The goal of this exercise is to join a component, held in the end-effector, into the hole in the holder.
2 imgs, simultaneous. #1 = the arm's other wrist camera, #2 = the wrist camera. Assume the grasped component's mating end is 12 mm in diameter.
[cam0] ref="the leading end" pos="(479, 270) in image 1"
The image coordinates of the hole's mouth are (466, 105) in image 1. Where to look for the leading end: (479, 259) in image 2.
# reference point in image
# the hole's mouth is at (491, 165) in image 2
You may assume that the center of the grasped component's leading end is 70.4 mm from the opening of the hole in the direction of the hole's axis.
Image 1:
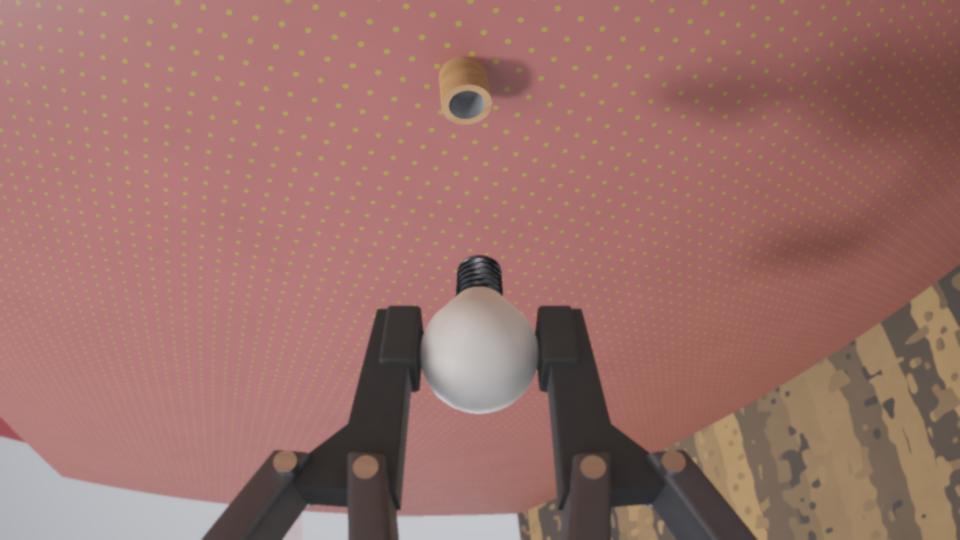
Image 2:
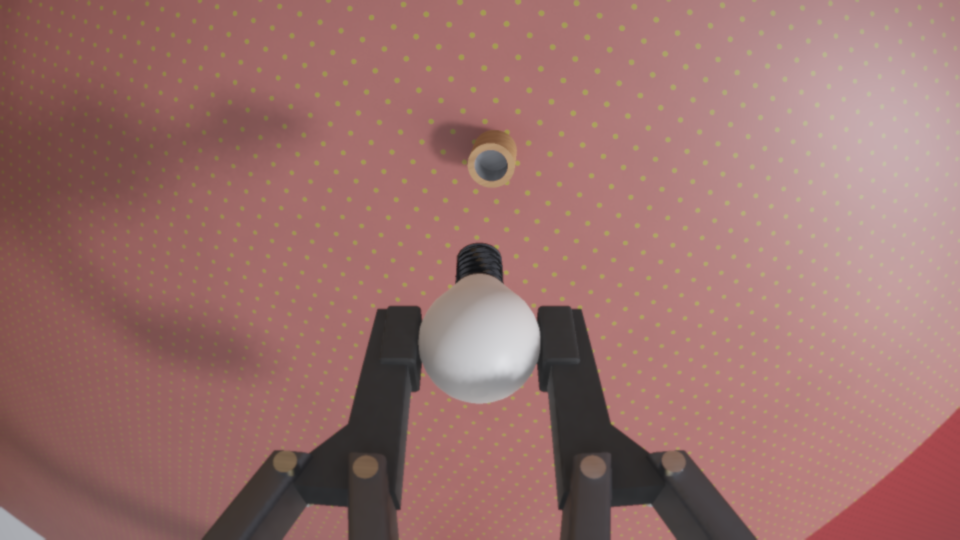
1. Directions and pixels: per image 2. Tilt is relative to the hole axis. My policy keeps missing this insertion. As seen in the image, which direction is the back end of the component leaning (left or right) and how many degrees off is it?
Right, 8 degrees
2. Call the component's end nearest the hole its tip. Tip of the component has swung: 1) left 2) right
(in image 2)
1
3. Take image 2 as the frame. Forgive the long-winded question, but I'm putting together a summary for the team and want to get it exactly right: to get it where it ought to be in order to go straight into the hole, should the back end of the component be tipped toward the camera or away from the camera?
Toward
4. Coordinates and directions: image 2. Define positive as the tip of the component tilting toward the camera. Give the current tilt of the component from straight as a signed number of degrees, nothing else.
11
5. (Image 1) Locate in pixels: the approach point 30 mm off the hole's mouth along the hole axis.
(475, 163)
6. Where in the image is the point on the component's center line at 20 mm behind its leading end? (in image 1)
(479, 329)
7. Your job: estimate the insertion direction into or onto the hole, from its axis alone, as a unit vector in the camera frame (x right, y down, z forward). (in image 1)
[-0.10, -0.81, 0.57]
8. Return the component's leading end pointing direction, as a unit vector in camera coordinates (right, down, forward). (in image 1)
[0.00, -0.68, 0.73]
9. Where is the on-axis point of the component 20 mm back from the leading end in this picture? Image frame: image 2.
(479, 317)
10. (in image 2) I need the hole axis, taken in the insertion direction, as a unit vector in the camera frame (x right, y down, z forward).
[0.10, -0.51, 0.85]
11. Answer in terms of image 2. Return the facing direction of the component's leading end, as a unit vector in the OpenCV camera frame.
[0.00, -0.68, 0.73]
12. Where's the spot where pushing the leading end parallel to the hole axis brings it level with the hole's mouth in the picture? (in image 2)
(499, 166)
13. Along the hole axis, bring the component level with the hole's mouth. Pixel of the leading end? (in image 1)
(458, 105)
